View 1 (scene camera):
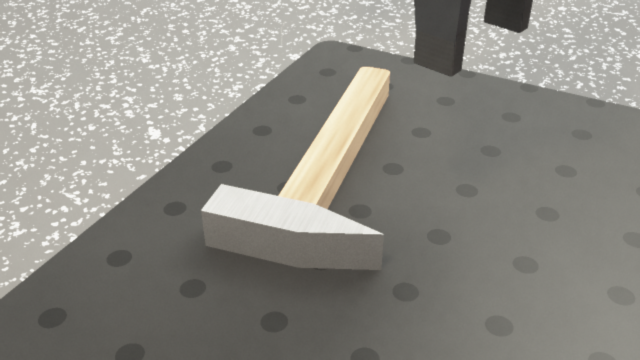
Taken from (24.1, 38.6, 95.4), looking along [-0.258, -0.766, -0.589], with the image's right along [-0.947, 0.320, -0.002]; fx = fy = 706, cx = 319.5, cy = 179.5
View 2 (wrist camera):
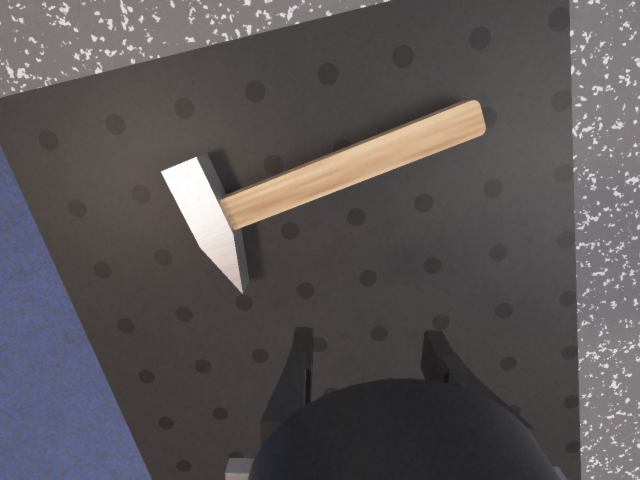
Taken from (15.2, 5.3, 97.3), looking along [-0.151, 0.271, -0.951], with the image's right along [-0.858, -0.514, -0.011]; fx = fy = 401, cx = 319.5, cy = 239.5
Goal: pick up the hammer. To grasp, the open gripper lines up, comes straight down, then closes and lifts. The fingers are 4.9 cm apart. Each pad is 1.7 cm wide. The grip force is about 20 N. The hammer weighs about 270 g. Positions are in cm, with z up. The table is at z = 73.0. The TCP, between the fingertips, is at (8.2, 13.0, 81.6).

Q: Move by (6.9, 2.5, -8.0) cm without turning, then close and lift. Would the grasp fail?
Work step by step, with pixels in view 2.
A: Open fingertips: (202, 254) and (280, 256)
Their height above the table: 0.5 cm
Way in: clear.
The fingers overlap it by 1.6 cm from their tips.
Width at the pads: 2.1 cm
Once gripped, the pads press on it about 15° from head-on.
Weight: about 270 g
Center of mass: (225, 210), 3.0 cm horizontally from the middle of where it's gripped
The pads can hold that.
Answer: No
